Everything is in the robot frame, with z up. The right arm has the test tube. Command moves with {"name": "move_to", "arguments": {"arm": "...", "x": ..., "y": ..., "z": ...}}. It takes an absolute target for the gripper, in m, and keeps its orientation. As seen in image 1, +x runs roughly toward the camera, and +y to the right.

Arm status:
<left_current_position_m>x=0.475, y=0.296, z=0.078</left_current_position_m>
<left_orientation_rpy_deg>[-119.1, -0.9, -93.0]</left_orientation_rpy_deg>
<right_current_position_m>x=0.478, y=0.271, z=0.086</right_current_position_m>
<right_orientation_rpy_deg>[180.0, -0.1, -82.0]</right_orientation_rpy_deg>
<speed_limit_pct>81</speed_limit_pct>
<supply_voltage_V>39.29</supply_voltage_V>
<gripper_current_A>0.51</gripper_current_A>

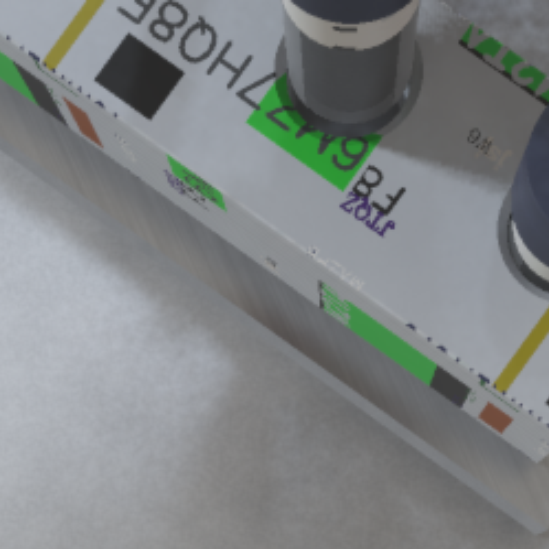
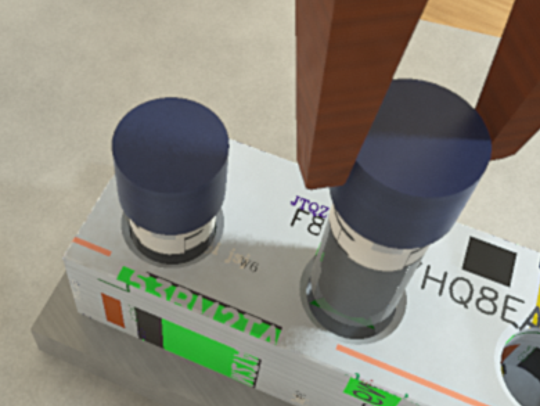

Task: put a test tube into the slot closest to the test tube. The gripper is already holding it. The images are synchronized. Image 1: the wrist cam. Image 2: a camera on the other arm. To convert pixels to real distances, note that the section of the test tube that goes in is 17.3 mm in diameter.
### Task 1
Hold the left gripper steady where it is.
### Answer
{"name": "move_to", "arguments": {"arm": "left", "x": 0.475, "y": 0.296, "z": 0.078}}
